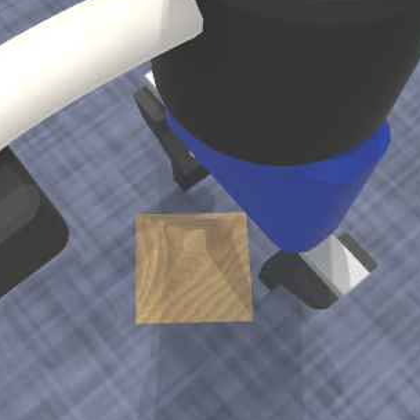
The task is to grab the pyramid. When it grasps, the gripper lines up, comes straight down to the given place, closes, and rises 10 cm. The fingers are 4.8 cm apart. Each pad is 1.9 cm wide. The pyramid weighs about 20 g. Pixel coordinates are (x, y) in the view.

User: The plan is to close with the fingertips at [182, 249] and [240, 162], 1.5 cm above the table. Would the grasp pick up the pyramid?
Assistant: No
